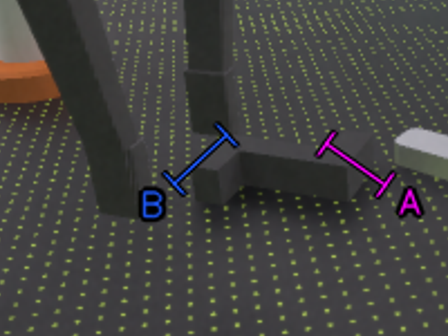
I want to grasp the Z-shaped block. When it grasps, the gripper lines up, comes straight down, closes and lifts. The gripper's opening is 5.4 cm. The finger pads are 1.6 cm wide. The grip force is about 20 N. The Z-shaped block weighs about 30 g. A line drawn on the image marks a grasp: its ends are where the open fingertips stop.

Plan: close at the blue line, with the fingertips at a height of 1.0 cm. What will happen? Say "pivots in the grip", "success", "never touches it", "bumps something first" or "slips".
slips
